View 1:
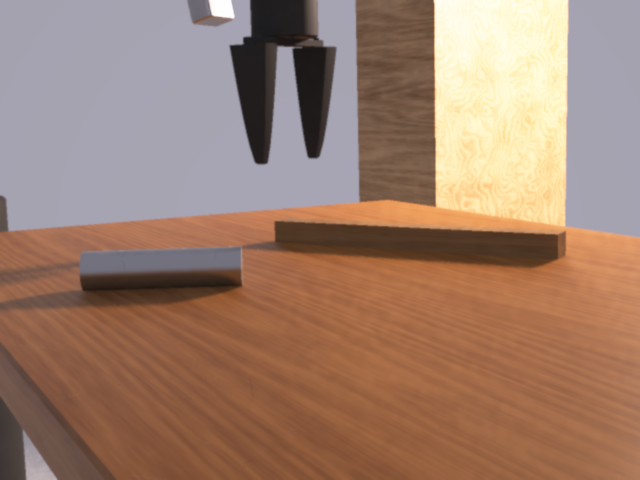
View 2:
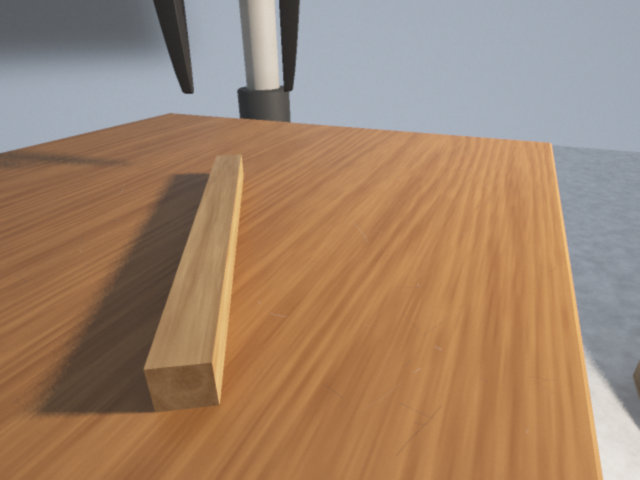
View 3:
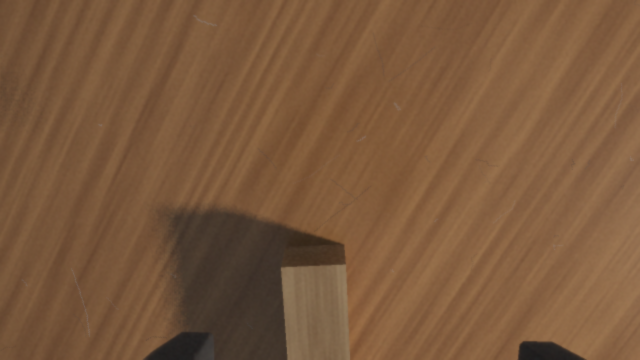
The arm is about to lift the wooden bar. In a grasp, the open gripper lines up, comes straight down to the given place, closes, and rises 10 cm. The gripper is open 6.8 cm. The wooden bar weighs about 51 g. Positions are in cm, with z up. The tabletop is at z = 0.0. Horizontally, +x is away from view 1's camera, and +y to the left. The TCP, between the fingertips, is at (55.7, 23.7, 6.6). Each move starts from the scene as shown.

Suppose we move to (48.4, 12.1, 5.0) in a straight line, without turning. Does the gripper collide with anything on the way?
No.

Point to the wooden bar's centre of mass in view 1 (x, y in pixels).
(410, 236)

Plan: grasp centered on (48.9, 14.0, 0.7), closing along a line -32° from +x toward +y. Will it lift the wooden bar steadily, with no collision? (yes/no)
yes

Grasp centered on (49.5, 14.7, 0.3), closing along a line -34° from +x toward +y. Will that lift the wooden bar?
Yes.

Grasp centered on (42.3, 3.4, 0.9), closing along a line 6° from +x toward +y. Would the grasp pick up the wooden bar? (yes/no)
no

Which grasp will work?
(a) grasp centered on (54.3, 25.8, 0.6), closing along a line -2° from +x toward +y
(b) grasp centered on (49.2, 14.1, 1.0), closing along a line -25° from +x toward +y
(b)

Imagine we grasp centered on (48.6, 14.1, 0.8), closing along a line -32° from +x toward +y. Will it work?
Yes.

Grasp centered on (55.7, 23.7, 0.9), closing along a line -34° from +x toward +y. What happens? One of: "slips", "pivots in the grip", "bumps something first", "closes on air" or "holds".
holds

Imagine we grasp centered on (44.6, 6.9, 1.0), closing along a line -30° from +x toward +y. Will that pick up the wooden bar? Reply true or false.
true
